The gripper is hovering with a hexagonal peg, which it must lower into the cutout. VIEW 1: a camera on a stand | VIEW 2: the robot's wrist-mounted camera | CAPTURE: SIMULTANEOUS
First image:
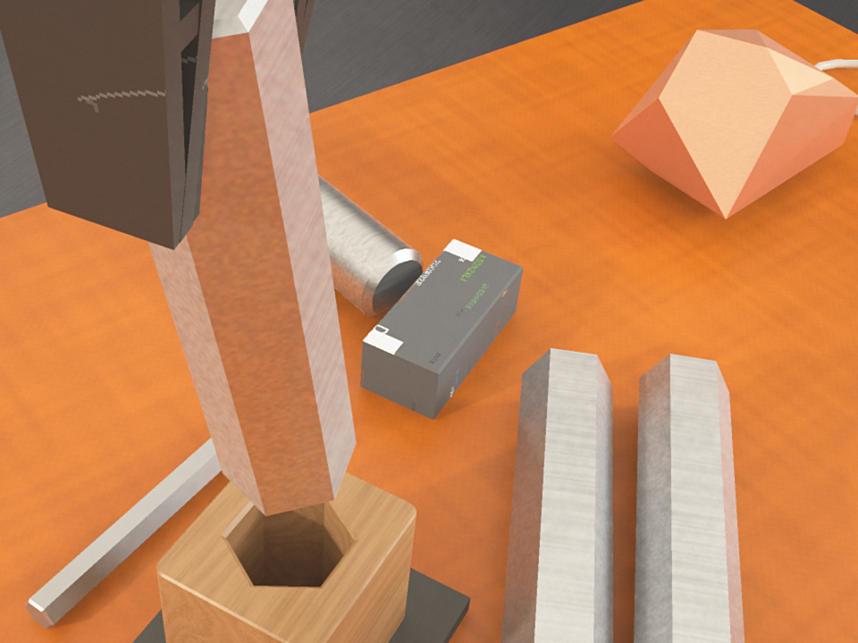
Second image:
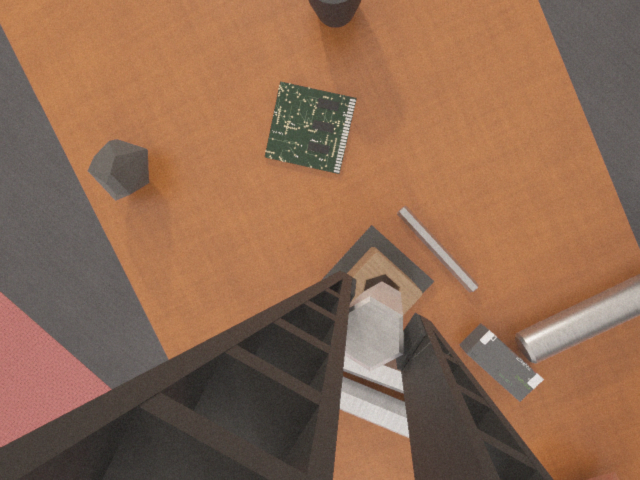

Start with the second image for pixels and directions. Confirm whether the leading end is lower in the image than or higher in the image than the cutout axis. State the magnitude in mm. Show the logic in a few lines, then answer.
Leading end at (382, 302), cutout at (381, 293)
Gap along the axis ≈ 22.1 mm
Pushed straight in, it lands at (378, 293)
Its miss has a component of 0.2 px toward the top of the picture
Scale that way ≈ 1.7 px/mm
Offset = 0.2 / 1.7 = 0.1 mm
=> Higher, 0.1 mm
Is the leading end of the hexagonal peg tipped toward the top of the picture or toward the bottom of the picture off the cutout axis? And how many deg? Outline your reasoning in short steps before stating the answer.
Leading end at (382, 302)
50 mm back along its center line: (377, 314)
If it were straight, that would be at (393, 333)
The difference has a component of 17.1 px toward the top of the picture
At about 2.44 px/mm, that's 17.1 / 2.44 = 7.0 mm
Its tail end leans asin(7.0 / 50) = 8° that way, so its leading end points toward the bottom of the picture
=> Down, 8°
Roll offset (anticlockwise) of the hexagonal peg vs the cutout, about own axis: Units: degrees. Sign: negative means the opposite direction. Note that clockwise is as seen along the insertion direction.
13
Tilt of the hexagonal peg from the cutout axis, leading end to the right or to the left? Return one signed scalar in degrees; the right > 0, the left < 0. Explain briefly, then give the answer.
Leading end at (382, 302)
50 mm back along its center line: (377, 314)
If it were straight, that would be at (393, 333)
The difference has a component of 16.5 px to the left
At about 2.52 px/mm, that's 16.5 / 2.52 = 6.5 mm
Its tail end leans asin(6.5 / 50) = 7° that way, so its leading end points to the right
=> 7
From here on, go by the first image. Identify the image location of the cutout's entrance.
(290, 536)
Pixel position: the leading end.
(290, 461)
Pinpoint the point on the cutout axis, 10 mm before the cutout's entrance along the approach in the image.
(290, 501)
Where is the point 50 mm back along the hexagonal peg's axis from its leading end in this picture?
(244, 260)
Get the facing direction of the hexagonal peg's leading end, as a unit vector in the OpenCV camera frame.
[0.03, 0.62, 0.78]
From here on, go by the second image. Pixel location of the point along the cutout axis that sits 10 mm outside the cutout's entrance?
(382, 297)
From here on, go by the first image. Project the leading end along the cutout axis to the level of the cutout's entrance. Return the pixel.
(290, 543)
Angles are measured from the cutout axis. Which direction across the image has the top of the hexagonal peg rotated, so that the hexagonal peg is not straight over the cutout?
Left
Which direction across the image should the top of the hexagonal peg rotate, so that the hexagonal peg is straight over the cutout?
Right
